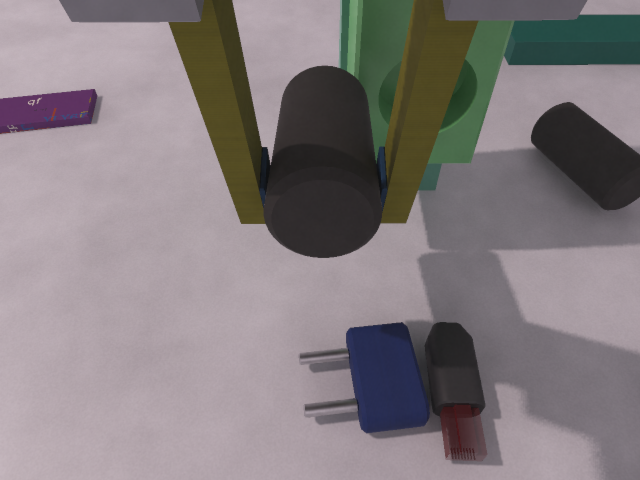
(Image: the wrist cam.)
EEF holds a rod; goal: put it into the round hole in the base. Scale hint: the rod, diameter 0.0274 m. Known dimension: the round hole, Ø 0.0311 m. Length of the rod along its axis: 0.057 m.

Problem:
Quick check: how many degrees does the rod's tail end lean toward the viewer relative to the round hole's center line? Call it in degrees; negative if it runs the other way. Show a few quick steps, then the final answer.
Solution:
If it were straight, the rod would be seen about 33° from end-on
It's seen about 27° from end-on
Its tail end leans 33 - 27 = 6° toward the viewer, so its tip points away from the viewer
Final answer: 6
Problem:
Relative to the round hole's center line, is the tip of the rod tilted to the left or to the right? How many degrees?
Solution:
1° left
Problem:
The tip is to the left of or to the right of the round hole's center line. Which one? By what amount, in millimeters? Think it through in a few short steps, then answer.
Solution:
Tip at (324, 105), round hole at (427, 96)
Gap along the axis ≈ 2.8 mm
Pushed straight in, it lands at (324, 100)
Its miss has a component of 102.3 px to the left
Scale that way ≈ 3.17 px/mm
Offset = 102.3 / 3.17 = 32.3 mm
Final answer: 32.3 mm left
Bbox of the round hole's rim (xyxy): [378, 50, 477, 135]
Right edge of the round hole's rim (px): (477, 87)
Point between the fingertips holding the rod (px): (323, 203)
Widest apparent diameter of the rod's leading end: 73 px
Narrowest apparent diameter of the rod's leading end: 68 px
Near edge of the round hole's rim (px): (425, 50)
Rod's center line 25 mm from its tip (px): (323, 147)
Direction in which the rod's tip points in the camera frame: [0.02, -0.68, 0.73]
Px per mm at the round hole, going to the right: 3.2
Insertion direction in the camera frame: [0.00, -0.76, 0.65]
